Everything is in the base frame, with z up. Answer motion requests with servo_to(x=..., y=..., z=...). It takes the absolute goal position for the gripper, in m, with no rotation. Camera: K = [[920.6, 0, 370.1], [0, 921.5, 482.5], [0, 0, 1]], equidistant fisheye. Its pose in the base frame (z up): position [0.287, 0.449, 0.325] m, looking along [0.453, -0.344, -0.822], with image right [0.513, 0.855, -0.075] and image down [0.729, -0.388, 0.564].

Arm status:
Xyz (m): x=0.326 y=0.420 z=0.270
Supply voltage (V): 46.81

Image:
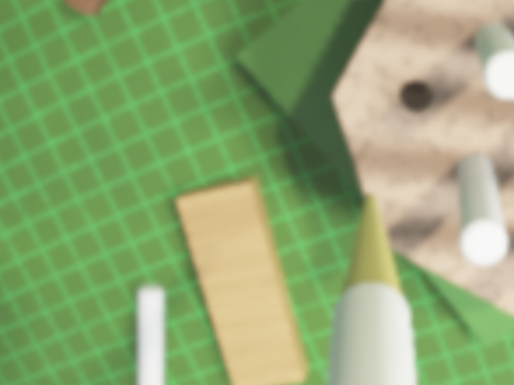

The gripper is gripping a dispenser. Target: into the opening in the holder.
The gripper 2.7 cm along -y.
servo_to(x=0.326, y=0.393, z=0.270)

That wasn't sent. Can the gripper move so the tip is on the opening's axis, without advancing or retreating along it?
servo_to(x=0.327, y=0.426, z=0.270)

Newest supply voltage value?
46.81 V
